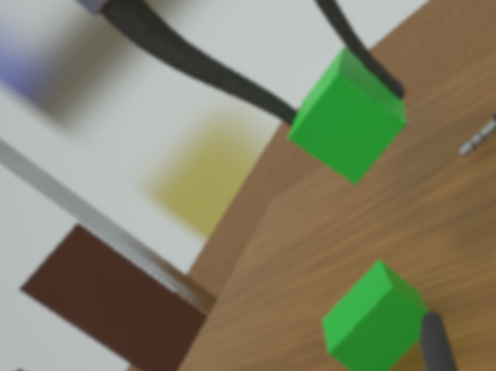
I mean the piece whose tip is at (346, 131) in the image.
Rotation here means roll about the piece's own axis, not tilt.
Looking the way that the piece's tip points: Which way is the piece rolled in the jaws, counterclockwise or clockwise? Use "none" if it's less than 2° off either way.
Clockwise

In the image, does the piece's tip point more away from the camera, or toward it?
Toward
